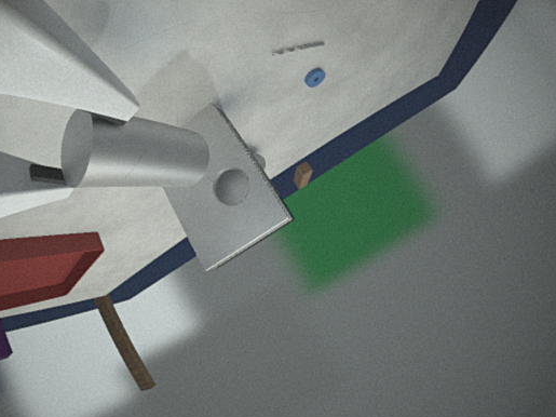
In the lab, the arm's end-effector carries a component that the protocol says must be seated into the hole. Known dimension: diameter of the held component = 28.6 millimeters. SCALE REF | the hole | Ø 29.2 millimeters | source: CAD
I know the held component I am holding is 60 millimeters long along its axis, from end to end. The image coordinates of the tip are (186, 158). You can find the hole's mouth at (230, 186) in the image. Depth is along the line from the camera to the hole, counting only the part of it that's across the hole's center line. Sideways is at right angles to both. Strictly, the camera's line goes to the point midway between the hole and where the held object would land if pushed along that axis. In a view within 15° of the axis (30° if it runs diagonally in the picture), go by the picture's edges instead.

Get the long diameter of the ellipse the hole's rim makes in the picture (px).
37 px
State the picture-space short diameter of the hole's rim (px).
33 px
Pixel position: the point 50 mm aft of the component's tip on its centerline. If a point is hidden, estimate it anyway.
(97, 148)
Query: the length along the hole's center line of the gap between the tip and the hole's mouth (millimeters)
76.9 mm
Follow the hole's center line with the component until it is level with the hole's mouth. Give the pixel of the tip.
(241, 182)
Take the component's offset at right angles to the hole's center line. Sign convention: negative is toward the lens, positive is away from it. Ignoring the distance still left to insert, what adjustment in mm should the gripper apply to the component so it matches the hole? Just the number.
7.8
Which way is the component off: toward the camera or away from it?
Toward the camera, 7.8 mm.
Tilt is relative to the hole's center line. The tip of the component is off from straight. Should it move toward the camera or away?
away
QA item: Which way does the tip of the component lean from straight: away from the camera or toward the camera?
The tip leans 5° toward the camera.
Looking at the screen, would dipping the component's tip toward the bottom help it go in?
Yes
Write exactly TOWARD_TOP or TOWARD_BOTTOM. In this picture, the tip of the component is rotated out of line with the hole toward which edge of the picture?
TOWARD_TOP
